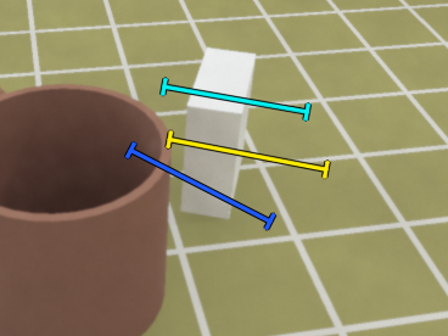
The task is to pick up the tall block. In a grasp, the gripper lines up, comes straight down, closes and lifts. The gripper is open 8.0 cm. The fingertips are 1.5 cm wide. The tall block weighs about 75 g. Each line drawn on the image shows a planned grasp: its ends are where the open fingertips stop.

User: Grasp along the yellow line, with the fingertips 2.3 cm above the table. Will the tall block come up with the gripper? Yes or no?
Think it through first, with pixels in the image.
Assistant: Open fingertips: (169, 139) and (326, 169)
Way in: clear.
The fingers overlap it by 4.0 cm from their tips.
Width at the pads: 2.3 cm
Once gripped, the pads press on it head-on.
Weight: about 75 g
Center of mass: (217, 133), 0.1 cm horizontally from the middle of where it's gripped
The pads can hold that.
Answer: Yes
